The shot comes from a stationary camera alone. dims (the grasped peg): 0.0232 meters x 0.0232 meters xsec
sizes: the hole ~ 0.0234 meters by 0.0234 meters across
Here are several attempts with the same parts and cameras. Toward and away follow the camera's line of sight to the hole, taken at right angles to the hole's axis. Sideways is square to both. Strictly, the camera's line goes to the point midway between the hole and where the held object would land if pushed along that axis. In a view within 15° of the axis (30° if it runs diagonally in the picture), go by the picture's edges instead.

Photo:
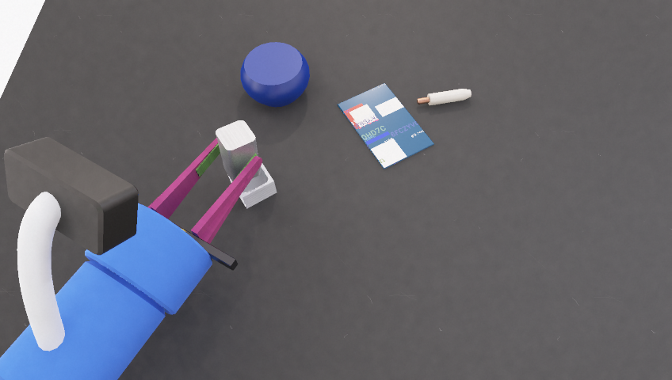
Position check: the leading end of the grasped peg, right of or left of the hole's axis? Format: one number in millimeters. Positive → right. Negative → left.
-4.3
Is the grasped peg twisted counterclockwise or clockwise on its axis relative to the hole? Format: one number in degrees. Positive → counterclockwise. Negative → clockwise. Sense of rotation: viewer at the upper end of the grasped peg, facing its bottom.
0
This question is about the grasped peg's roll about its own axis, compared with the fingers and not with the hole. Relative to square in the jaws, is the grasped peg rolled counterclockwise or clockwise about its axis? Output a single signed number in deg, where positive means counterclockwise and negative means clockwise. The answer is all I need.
-27
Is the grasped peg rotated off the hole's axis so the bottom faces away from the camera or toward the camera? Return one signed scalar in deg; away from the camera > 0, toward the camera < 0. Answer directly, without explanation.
-4
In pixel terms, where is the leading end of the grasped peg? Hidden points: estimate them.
[242, 169]
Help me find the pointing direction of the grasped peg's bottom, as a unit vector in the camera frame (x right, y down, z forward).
[-0.04, 0.57, 0.82]

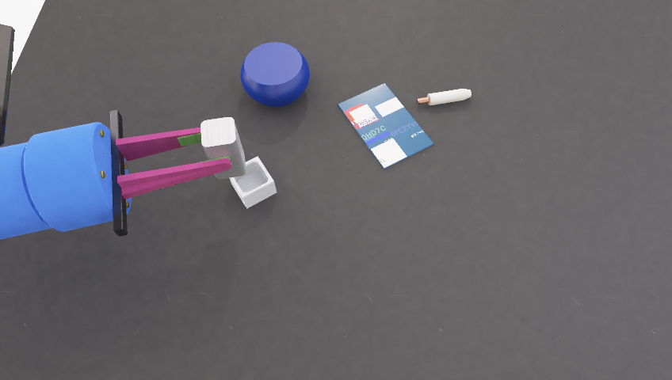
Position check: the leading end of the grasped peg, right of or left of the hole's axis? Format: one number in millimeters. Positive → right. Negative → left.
-11.7
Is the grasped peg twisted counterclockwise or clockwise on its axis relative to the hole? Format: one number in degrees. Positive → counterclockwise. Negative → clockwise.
-22
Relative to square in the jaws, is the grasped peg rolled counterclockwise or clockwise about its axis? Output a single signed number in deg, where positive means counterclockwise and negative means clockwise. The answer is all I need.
-4
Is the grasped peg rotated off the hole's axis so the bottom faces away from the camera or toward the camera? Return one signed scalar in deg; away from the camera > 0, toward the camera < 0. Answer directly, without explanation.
-1
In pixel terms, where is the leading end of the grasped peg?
[230, 164]
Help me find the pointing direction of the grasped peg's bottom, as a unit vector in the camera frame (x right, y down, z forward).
[0.01, 0.50, 0.86]

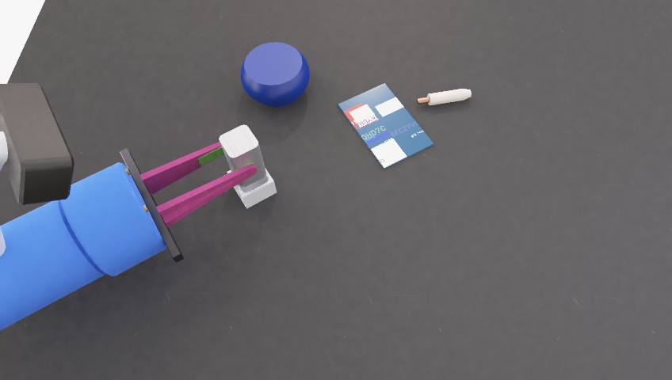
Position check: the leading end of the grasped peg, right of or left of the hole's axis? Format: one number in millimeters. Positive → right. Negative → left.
0.0
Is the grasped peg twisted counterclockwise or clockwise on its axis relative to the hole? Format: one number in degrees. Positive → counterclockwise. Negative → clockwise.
0
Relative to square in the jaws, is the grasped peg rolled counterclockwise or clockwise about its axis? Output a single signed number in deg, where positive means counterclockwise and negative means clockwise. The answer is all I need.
0
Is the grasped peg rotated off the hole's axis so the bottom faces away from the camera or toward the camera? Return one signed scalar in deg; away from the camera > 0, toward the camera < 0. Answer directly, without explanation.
0
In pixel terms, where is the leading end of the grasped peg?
[248, 171]
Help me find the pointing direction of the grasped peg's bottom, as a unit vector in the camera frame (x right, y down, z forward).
[0.02, 0.49, 0.87]

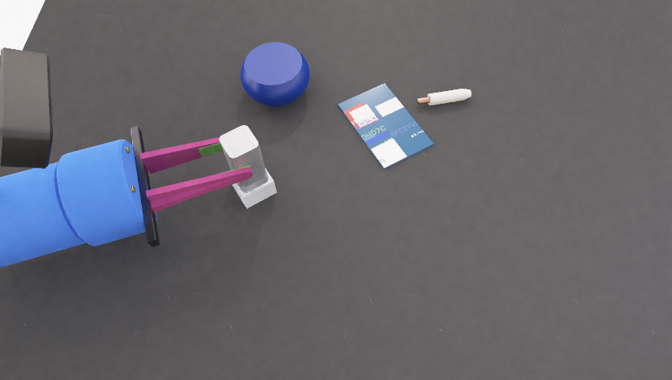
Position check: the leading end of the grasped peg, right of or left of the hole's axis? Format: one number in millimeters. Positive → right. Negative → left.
0.0
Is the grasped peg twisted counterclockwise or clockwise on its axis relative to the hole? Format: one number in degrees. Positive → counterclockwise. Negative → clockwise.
0
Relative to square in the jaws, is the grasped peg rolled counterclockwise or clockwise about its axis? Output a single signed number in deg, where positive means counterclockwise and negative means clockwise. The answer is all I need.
14
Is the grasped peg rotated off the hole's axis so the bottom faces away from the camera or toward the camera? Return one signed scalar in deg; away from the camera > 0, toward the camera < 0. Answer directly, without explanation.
0
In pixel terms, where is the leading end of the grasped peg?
[248, 171]
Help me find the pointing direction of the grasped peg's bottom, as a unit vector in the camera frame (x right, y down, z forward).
[0.01, 0.49, 0.87]

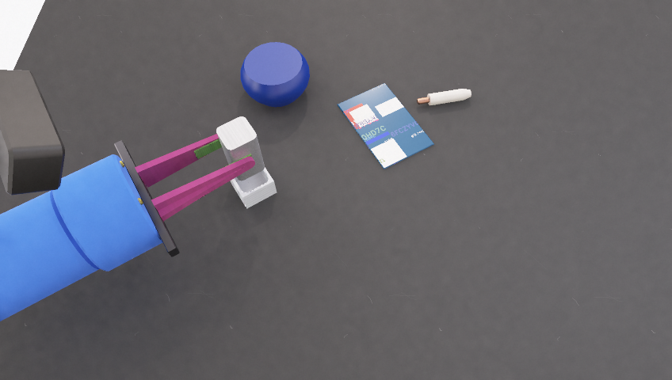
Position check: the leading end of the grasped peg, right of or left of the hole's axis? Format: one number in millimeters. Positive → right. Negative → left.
0.0
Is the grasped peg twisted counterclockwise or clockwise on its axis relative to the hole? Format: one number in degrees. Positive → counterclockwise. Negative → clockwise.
0
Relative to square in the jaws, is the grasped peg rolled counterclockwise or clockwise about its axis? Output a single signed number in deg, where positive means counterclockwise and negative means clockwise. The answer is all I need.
0
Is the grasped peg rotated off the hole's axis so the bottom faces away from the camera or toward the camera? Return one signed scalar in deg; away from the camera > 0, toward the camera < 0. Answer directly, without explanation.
0
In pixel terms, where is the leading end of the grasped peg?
[246, 164]
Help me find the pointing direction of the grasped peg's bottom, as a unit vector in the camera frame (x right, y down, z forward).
[0.01, 0.49, 0.87]
